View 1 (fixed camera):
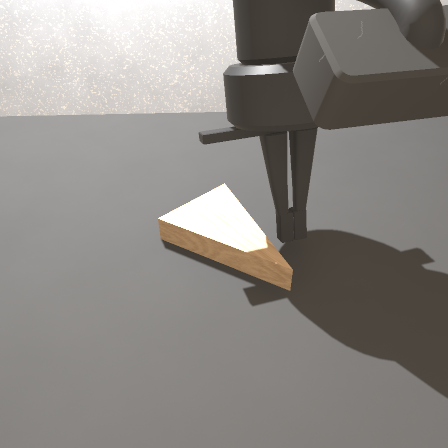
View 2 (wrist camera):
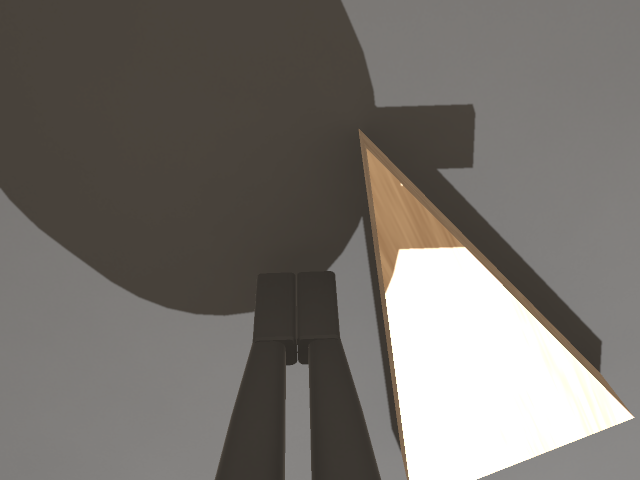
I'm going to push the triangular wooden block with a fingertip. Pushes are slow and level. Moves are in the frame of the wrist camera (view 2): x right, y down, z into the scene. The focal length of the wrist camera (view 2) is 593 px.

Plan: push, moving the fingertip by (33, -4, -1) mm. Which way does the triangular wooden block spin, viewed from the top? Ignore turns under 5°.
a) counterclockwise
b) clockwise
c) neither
b
